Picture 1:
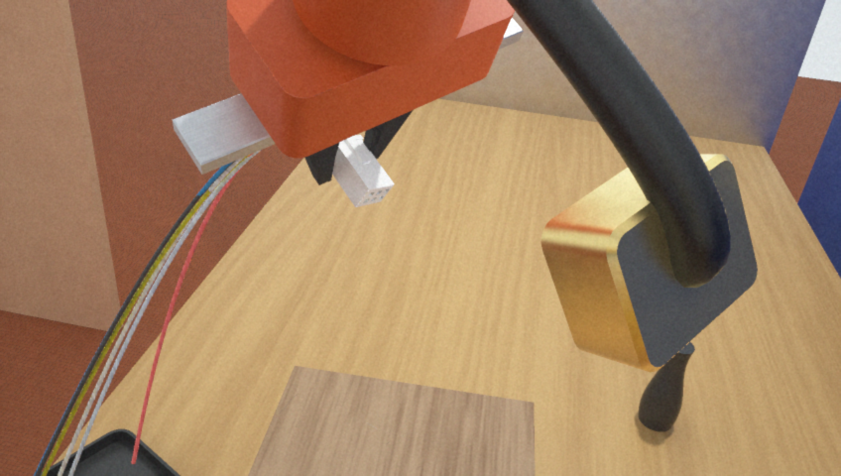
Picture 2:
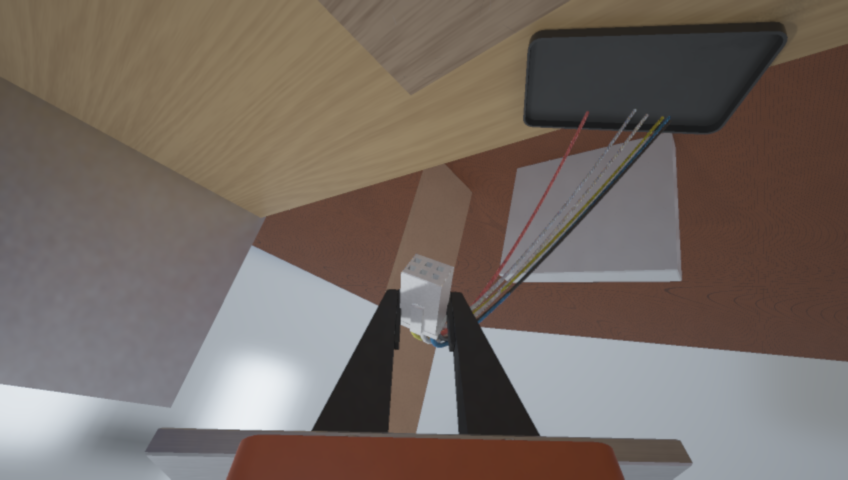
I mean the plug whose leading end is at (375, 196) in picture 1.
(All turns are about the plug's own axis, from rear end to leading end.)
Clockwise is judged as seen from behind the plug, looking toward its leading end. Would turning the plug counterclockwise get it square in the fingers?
No
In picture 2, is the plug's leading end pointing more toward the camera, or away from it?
Toward
